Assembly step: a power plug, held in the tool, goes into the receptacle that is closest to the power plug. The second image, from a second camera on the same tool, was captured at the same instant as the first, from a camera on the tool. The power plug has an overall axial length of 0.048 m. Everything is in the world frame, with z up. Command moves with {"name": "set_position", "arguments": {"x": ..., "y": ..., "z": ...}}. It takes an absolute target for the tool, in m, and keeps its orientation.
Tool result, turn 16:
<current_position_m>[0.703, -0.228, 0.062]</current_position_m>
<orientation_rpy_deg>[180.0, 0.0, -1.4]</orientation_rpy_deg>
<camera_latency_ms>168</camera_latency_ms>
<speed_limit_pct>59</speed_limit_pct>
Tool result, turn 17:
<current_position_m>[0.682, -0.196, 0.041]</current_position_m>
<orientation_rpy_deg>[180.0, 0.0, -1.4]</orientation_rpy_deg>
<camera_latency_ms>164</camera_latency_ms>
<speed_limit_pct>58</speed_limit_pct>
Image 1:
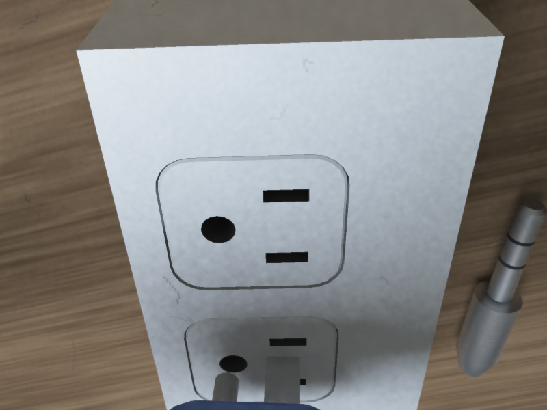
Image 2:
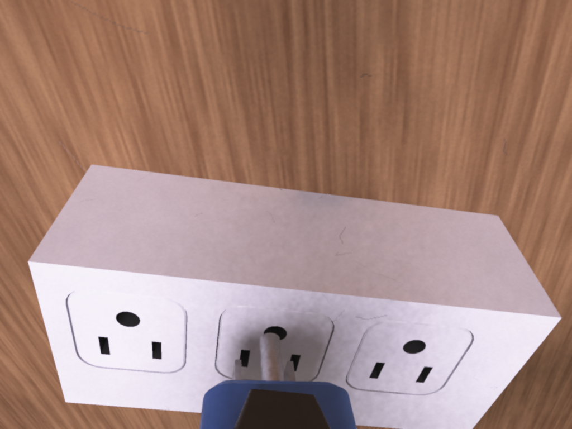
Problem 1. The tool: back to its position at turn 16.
{"name": "set_position", "arguments": {"x": 0.703, "y": -0.228, "z": 0.062}}
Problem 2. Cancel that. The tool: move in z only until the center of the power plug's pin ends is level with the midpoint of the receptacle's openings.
{"name": "set_position", "arguments": {"x": 0.682, "y": -0.196, "z": 0.038}}
